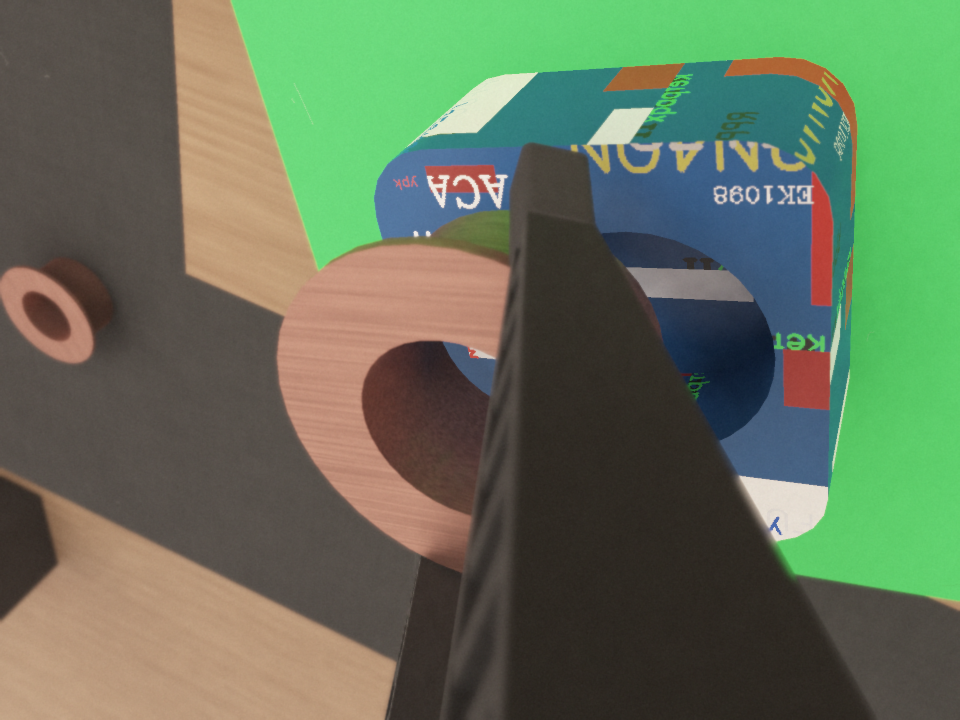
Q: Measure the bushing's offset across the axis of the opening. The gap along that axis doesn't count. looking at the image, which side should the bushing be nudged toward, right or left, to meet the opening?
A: right
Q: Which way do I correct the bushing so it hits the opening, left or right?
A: right
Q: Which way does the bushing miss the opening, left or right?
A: left
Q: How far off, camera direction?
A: 4 mm too close to the camera.
